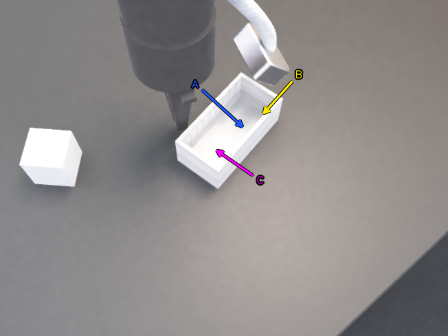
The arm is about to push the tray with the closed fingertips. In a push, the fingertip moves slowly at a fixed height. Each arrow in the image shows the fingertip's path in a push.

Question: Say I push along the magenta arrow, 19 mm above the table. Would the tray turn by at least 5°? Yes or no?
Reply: Yes
